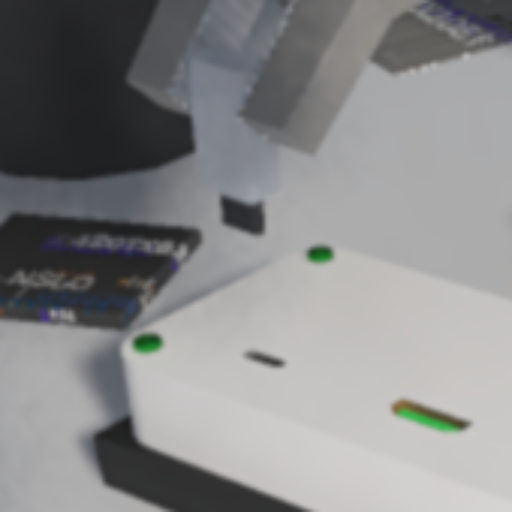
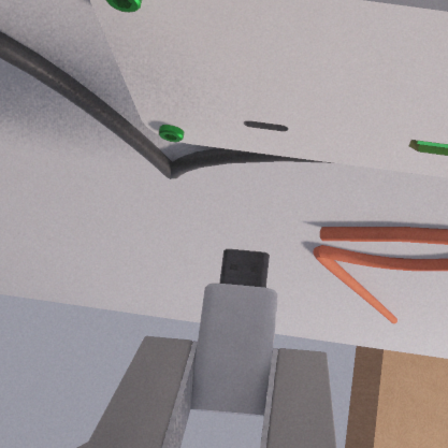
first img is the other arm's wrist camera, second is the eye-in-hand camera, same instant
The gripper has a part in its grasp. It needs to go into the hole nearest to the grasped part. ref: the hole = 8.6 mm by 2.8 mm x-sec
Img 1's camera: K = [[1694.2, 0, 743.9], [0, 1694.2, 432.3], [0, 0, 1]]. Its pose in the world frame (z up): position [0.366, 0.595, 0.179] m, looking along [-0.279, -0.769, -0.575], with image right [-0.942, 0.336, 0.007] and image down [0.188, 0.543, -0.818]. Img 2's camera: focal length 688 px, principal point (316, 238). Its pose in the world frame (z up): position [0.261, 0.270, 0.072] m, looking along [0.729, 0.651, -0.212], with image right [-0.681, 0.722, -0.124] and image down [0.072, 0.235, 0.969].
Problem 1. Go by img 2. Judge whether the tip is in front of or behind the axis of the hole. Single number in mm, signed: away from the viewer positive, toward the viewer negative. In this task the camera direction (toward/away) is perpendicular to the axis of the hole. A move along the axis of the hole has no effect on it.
1.3
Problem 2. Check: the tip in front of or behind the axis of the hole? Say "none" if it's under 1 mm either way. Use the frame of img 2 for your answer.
behind
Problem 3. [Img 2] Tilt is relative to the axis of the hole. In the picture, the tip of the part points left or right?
left
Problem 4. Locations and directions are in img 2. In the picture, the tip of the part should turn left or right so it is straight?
right
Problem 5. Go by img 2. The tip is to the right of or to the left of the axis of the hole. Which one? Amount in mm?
0.1 mm right
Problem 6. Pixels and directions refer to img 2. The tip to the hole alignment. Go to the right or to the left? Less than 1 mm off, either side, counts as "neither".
neither
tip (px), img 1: (243, 228)
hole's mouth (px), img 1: (264, 359)
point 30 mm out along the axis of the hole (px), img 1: (246, 192)
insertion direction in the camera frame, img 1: [-0.05, 0.86, 0.51]
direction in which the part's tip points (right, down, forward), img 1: [-0.08, 0.85, 0.53]
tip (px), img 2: (246, 251)
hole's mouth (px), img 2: (265, 126)
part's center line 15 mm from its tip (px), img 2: (237, 334)
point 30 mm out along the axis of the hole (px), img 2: (241, 280)
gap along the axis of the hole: 24.4 mm
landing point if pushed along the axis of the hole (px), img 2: (266, 129)
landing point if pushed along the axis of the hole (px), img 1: (258, 362)
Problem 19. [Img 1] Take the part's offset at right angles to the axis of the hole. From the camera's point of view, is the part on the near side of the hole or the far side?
The near side.
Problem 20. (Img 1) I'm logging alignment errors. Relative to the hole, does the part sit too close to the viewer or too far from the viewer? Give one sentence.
It sits too close to the viewer.
